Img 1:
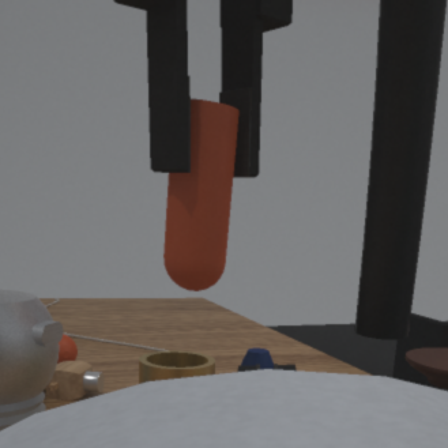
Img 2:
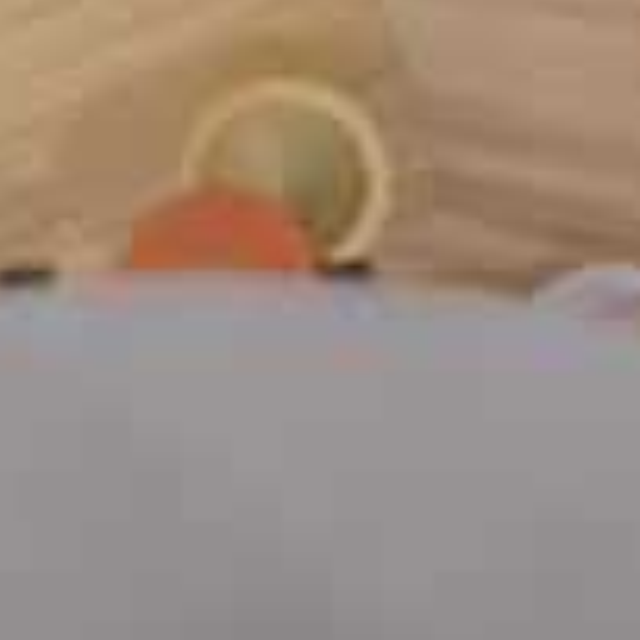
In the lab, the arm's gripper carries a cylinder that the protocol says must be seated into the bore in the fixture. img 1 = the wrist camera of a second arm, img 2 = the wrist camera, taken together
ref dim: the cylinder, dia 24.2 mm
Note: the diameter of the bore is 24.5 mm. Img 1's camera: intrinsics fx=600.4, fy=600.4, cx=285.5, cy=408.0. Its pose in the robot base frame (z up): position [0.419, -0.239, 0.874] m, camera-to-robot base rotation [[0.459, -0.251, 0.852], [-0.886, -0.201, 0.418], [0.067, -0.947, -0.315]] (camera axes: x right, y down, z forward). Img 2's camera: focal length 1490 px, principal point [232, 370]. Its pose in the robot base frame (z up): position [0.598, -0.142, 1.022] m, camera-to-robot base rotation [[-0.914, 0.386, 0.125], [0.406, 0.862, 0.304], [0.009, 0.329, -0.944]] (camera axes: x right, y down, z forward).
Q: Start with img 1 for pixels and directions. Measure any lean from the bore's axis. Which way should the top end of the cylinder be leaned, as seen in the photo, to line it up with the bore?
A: Left
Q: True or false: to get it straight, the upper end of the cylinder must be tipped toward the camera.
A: True
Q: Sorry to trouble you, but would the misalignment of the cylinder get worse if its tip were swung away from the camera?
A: No
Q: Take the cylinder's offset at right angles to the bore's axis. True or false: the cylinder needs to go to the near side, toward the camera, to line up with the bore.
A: True
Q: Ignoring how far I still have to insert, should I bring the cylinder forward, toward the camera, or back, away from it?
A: I should bring it forward.
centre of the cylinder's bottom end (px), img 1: [192, 290]
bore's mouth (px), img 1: [177, 359]
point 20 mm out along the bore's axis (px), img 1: [178, 309]
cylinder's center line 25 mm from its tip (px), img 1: [197, 225]
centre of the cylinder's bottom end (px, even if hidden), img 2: [224, 260]
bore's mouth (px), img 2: [283, 186]
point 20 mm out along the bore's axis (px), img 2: [289, 219]
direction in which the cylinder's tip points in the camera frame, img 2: [0.06, -0.33, 0.94]
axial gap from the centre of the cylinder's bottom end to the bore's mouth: 26.6 mm
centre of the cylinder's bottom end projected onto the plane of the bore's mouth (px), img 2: [223, 211]
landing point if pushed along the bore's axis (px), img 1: [191, 355]
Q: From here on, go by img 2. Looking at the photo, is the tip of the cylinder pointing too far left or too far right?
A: It's pointing too far right.
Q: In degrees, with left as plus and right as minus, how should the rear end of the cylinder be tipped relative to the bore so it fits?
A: -3.7°
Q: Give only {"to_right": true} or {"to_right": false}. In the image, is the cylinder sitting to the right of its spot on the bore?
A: {"to_right": false}
